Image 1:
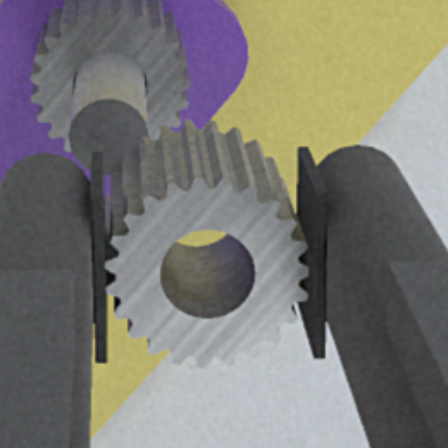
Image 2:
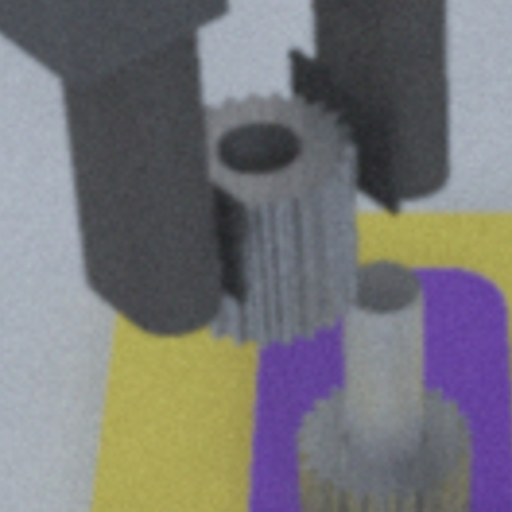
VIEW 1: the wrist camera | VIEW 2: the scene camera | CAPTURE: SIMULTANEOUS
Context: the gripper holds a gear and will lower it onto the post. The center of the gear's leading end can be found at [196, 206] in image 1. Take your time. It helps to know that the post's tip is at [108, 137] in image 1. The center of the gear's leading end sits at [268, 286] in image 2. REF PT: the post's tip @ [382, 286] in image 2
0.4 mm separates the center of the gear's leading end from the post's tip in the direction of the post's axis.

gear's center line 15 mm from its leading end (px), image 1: [203, 247]
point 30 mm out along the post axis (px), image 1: [106, 208]
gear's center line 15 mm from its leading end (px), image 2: [262, 200]
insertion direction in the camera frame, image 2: [-0.01, 0.83, 0.56]
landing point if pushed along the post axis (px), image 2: [268, 288]
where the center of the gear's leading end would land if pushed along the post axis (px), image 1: [196, 205]
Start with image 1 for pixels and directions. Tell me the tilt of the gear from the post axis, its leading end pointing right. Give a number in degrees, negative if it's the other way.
0
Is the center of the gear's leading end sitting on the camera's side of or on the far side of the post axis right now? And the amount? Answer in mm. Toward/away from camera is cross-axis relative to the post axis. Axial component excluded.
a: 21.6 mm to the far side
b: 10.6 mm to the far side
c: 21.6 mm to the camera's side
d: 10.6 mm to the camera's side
b
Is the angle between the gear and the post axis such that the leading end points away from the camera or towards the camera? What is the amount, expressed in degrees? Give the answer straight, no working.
2° towards
